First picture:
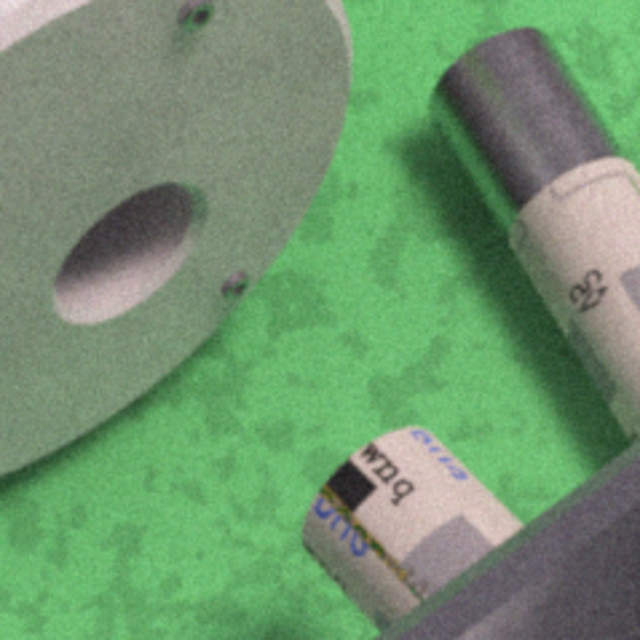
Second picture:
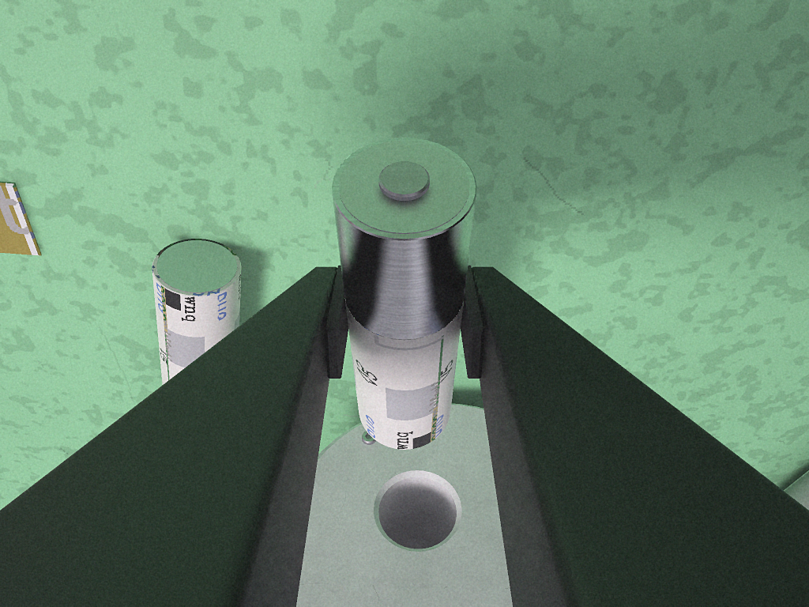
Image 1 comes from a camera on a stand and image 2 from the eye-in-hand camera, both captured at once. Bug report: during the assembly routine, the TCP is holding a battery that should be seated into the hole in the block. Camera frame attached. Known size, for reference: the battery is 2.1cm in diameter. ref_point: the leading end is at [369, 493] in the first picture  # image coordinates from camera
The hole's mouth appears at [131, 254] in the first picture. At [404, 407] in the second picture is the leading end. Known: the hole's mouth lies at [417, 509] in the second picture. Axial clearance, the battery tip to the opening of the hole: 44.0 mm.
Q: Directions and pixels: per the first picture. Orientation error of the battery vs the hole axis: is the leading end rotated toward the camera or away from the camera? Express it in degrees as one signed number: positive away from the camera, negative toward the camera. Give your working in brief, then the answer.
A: If it were straight, the battery would be seen about 71° from end-on
It's seen about 62° from end-on
Its back end leans 71 - 62 = 9° toward the camera, so its leading end points away from the camera
Answer: 9
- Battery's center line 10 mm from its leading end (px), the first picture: [420, 546]
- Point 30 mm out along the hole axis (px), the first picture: [275, 422]
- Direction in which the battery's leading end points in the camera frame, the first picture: [-0.61, -0.67, 0.43]
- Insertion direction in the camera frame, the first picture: [-0.62, -0.73, 0.28]
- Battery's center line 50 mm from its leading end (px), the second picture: [404, 270]
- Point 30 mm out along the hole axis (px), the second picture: [419, 447]
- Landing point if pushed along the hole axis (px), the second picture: [404, 504]
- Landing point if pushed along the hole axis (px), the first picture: [155, 245]
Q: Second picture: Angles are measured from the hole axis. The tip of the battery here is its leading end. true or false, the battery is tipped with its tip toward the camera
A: false
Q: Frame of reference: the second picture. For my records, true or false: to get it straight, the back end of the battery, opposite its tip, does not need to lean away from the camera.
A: False
